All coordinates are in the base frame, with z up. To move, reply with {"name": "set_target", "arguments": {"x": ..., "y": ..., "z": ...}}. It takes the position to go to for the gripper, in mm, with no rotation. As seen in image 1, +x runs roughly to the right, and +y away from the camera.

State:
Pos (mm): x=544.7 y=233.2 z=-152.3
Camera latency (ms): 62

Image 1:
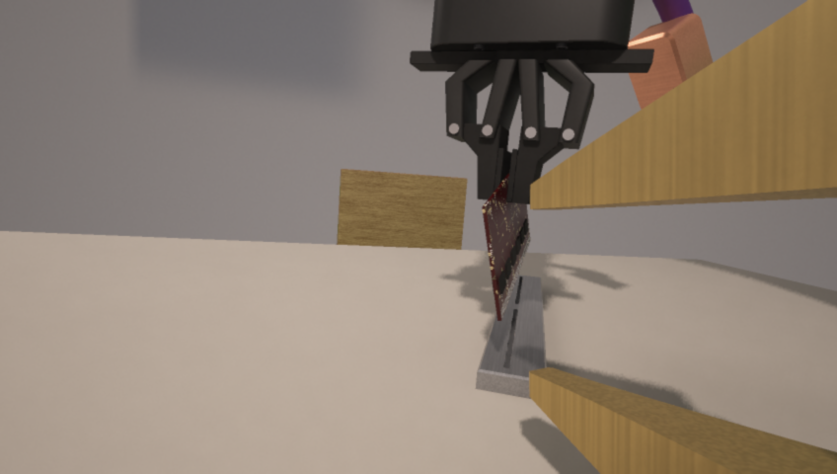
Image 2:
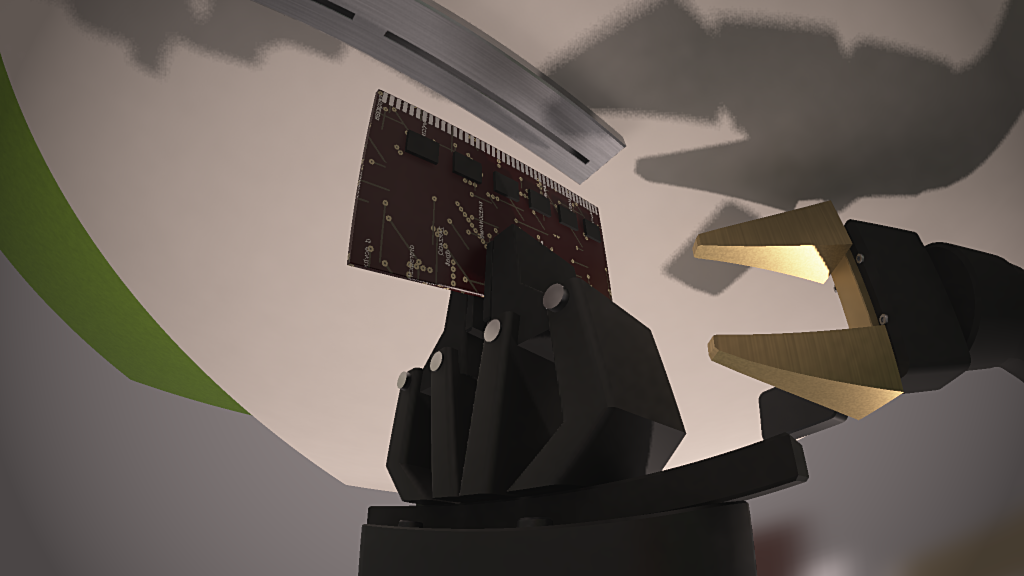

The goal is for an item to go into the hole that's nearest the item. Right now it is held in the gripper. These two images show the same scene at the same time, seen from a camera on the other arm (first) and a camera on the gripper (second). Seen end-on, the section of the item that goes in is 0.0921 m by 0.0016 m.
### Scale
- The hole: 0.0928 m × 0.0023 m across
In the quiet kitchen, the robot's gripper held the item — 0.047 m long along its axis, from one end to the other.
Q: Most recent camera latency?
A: 62 ms
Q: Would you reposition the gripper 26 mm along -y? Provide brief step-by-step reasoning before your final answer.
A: Now at x=544.7 y=233.2 z=-152.3
Move by x=0.0 y=-26.0 z=0.0
x: 544.7 + 0.0 = 544.7
y: 233.2 - 26.0 = 207.2
z: -152.3 + 0.0 = -152.3
Answer: {"name": "set_target", "arguments": {"x": 544.7, "y": 207.2, "z": -152.3}}
